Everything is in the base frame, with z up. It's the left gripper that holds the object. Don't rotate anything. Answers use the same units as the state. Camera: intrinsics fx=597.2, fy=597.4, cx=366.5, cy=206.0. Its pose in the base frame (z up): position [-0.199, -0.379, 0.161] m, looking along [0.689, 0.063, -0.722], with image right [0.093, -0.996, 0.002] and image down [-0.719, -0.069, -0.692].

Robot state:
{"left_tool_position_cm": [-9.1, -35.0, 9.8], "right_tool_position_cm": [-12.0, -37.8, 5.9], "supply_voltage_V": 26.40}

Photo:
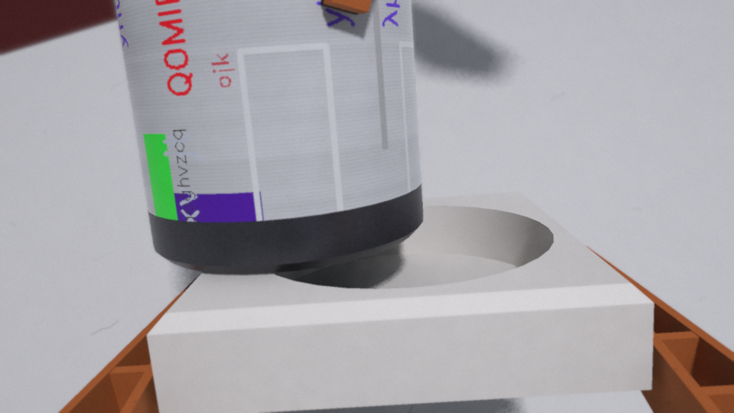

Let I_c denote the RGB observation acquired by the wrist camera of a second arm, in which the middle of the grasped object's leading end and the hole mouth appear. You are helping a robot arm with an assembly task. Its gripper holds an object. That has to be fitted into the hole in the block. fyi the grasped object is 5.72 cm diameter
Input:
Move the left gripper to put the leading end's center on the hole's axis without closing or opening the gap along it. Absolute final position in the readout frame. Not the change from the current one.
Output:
[-9.5, -37.4, 10.4]
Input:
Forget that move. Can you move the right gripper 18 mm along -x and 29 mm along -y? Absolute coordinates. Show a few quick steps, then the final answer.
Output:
Now at [-12.0, -37.8, 5.9]
Move by [-1.8, -2.9, 0.0]
x: -12.0 - 1.8 = -13.8
y: -37.8 - 2.9 = -40.7
z: 5.9 + 0.0 = 5.9
So: [-13.8, -40.7, 5.9]
